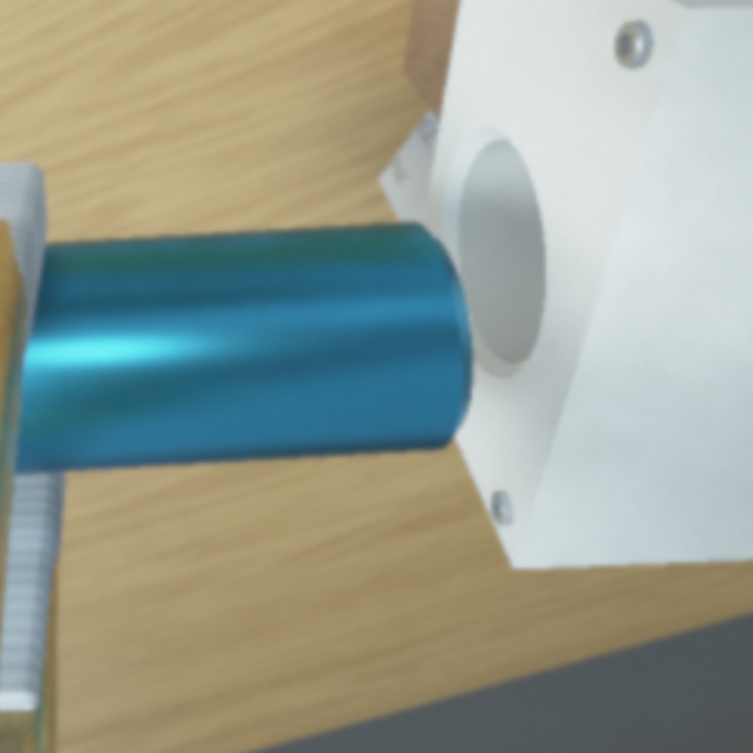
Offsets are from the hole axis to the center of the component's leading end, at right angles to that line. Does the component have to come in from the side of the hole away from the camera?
No
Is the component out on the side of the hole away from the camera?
No
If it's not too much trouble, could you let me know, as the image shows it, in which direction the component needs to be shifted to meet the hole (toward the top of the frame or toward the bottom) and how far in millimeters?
Toward the top of the frame, 10.7 mm
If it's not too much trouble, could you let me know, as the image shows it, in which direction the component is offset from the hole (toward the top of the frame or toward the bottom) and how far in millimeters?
Toward the bottom of the frame, 10.7 mm
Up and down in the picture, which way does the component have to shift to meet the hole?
Up
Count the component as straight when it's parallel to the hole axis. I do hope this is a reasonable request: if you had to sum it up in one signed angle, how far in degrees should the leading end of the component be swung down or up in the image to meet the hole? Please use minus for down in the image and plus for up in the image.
-2°
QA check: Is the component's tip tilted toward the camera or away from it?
The tip is tilted 2° toward the camera.
